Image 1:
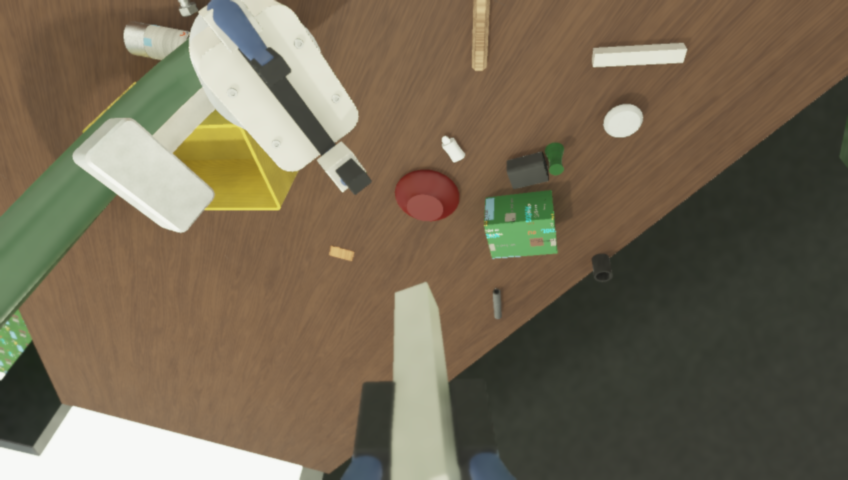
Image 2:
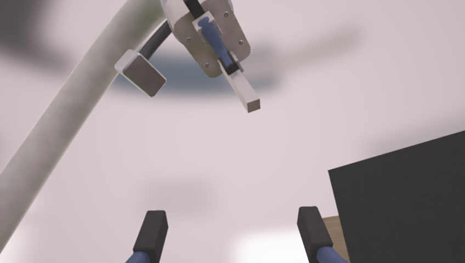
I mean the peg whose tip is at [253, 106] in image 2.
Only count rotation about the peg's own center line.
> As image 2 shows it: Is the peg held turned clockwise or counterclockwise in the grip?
Clockwise
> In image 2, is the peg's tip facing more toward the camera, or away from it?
Toward
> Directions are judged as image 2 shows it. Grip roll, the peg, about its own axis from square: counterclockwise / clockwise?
Clockwise
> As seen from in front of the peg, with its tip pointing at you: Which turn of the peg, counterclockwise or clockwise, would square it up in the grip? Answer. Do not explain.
Counterclockwise
